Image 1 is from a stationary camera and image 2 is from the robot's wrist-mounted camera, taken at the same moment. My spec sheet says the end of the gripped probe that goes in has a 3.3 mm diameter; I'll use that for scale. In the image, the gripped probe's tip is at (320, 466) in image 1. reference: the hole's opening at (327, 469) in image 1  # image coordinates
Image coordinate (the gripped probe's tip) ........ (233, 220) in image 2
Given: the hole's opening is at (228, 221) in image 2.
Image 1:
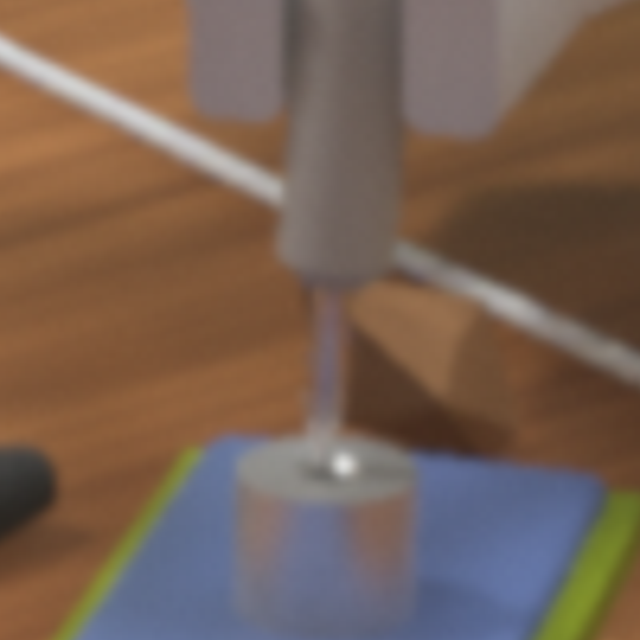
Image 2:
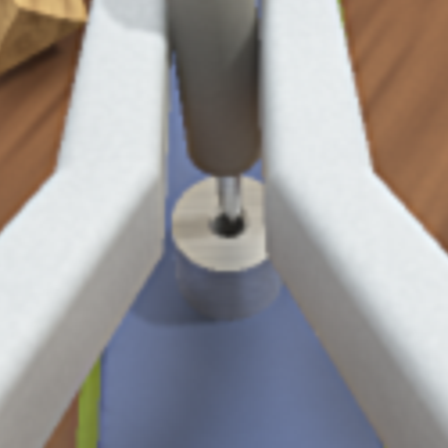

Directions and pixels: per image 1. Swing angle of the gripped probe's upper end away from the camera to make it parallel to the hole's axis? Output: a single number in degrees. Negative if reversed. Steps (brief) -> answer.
If it were straight, the gripped probe would be seen about 69° from end-on
It's seen about 72° from end-on
Its upper end leans 72 - 69 = 3° farther from the camera, so its tip points closer to the camera
Final answer: -3
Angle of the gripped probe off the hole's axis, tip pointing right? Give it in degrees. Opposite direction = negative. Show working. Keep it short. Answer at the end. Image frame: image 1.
Tip at (320, 466)
30 mm back along its center line: (348, 110)
If it were straight, that would be at (329, 115)
The difference has a component of 18.3 px right
At about 12.54 px/mm, that's 18.3 / 12.54 = 1.5 mm
Its upper end leans asin(1.5 / 30) = 3° that way, so its tip points left
Final answer: -3
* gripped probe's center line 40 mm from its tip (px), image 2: (213, 25)
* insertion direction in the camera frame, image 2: [0.01, 0.72, 0.69]
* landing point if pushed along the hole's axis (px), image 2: (233, 221)
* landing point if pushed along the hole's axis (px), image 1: (319, 468)
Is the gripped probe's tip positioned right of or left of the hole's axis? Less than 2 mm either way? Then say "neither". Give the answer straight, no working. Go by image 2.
neither
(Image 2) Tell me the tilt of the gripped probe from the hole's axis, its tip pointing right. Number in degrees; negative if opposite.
2
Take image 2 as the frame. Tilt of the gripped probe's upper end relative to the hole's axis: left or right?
left
